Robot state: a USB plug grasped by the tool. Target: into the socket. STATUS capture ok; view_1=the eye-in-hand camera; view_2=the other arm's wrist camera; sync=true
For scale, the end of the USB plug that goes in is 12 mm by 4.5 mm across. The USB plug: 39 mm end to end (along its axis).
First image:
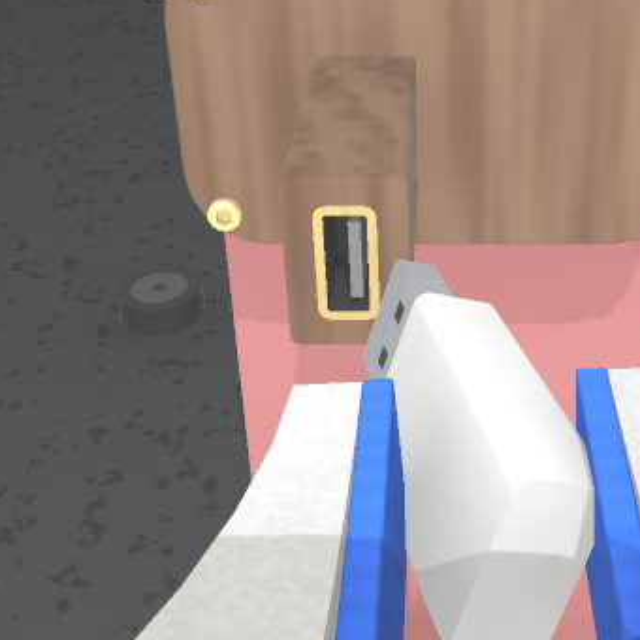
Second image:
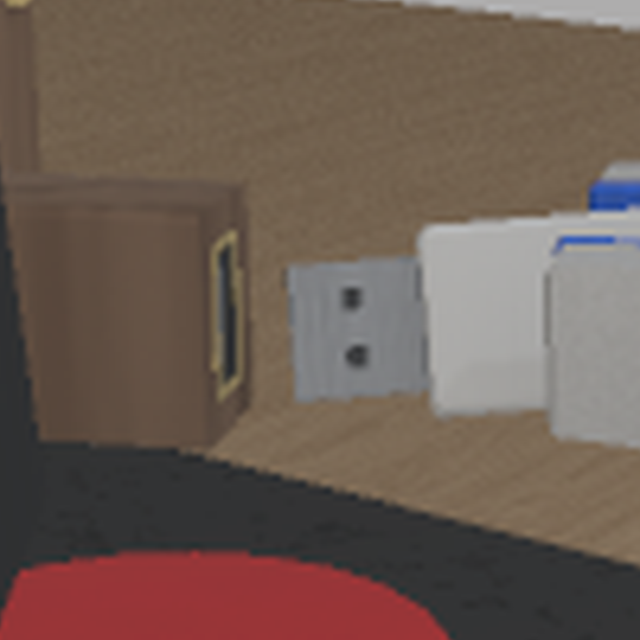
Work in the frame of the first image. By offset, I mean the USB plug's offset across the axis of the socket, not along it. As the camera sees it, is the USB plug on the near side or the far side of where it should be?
the far side
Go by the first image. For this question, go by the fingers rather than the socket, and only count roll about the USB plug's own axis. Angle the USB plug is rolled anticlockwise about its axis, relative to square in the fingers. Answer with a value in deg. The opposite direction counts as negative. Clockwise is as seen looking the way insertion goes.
-24
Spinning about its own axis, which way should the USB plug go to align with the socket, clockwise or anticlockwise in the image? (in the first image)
It should go anticlockwise.
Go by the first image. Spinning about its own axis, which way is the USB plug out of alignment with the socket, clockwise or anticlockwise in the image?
It's out clockwise.
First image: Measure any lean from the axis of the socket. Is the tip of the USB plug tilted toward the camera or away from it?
away
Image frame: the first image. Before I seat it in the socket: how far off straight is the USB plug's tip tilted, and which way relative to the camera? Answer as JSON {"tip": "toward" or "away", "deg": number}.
{"tip": "away", "deg": 6}
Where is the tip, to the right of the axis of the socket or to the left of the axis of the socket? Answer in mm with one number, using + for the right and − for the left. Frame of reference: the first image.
6.0
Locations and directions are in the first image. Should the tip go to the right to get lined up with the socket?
no
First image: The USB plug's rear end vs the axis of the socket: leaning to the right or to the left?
right
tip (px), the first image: (397, 310)
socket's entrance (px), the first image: (346, 264)
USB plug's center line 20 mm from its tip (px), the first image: (452, 421)
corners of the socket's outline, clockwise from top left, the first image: (322, 215), (366, 214), (370, 311), (328, 311)
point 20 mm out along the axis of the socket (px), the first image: (328, 380)
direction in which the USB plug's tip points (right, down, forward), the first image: [-0.27, -0.37, 0.89]
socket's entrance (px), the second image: (226, 314)
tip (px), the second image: (290, 335)
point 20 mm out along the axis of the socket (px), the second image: (451, 327)
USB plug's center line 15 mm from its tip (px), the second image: (458, 320)
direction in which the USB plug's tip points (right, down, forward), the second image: [-0.99, 0.08, -0.12]
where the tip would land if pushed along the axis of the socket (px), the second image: (247, 332)
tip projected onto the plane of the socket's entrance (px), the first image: (399, 290)
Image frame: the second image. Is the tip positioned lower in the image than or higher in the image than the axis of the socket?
lower
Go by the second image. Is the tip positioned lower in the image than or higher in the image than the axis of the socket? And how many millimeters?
1.5 mm lower
